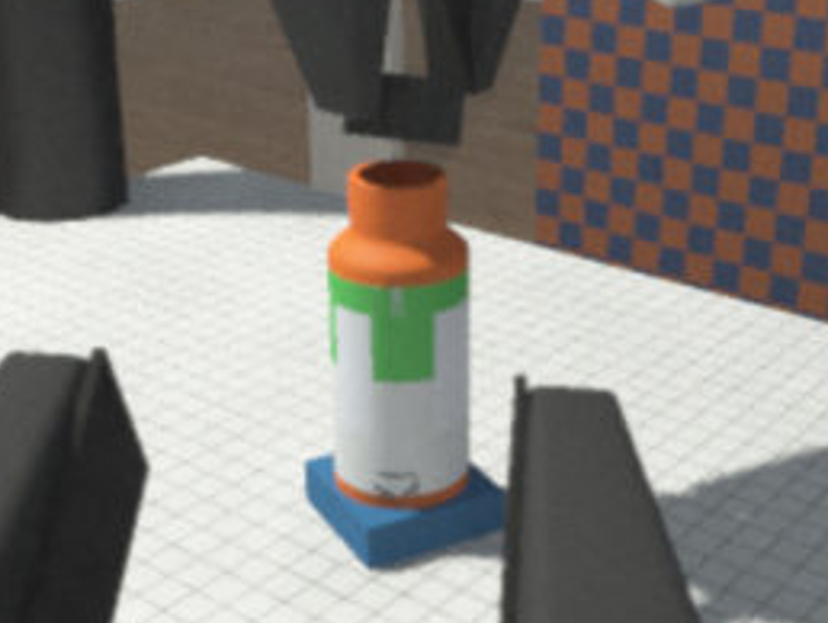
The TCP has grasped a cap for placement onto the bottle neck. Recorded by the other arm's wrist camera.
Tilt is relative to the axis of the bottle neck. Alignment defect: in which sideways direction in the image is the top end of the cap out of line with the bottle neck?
Right
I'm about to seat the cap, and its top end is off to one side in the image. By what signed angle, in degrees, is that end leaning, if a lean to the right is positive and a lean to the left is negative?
7°
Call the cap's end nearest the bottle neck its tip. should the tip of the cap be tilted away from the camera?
yes
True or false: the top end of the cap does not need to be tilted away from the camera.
True
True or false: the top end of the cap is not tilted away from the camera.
False
